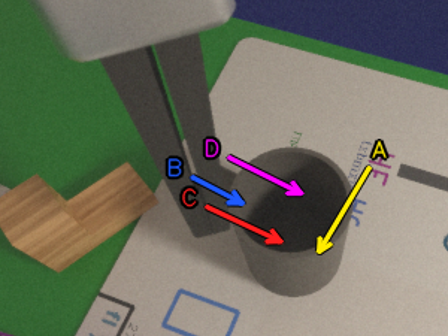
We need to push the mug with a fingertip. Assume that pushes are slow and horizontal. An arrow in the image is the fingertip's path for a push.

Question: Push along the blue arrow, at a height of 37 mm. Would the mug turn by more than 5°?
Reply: No
